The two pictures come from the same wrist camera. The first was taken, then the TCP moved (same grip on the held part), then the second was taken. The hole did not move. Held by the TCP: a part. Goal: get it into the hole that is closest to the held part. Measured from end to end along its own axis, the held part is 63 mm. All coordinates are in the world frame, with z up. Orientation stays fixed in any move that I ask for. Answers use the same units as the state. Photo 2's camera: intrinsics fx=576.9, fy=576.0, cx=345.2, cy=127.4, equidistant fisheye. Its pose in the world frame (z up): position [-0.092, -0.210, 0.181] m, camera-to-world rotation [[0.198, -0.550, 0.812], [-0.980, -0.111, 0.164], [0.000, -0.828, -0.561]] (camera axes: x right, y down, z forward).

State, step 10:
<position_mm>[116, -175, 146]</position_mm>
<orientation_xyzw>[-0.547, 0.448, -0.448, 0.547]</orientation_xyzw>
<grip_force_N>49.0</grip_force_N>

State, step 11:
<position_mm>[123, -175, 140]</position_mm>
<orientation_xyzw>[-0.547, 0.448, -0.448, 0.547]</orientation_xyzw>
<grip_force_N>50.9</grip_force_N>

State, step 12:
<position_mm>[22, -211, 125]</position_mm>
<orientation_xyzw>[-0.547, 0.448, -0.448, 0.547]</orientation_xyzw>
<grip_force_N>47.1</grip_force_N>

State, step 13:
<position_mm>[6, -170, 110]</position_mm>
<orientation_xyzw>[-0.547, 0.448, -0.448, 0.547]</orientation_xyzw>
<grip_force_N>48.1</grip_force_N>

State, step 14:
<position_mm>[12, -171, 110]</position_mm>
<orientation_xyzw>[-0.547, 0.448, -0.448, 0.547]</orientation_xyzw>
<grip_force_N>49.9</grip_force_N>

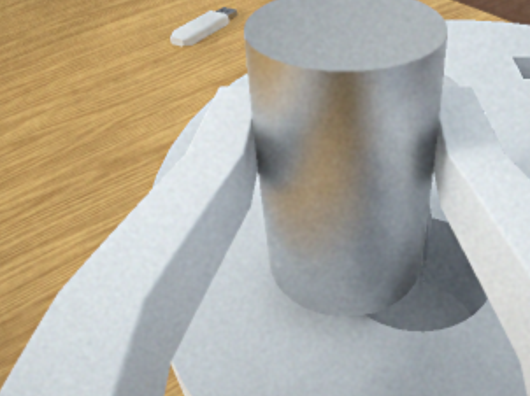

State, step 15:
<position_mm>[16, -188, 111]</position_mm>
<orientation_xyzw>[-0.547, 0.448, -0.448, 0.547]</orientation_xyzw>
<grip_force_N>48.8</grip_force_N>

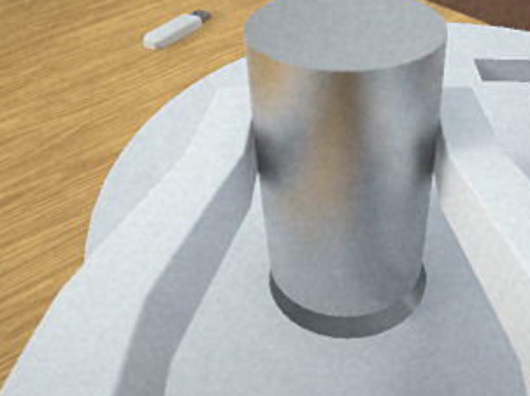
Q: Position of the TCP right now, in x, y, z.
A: [16, -188, 111]

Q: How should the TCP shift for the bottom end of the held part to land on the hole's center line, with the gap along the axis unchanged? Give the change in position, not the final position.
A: [0, -1, 0]
